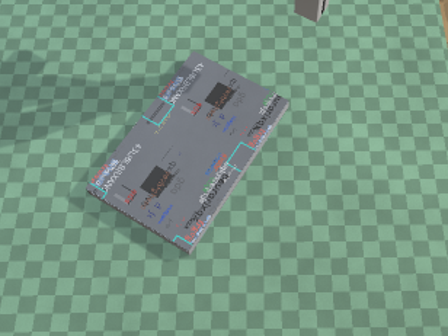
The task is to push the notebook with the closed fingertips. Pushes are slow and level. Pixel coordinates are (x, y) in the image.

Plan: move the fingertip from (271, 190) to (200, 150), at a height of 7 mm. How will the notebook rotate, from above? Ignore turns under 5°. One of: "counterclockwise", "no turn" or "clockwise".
no turn
